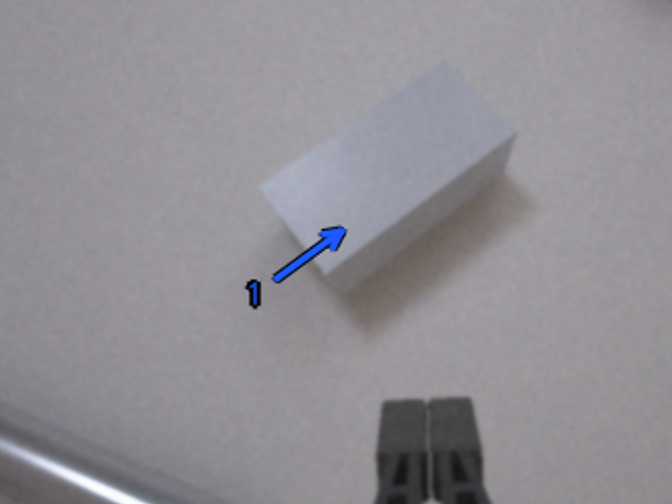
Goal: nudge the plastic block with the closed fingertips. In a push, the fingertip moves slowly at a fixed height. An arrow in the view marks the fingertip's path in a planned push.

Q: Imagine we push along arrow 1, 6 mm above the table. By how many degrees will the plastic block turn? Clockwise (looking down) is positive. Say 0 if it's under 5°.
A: 0
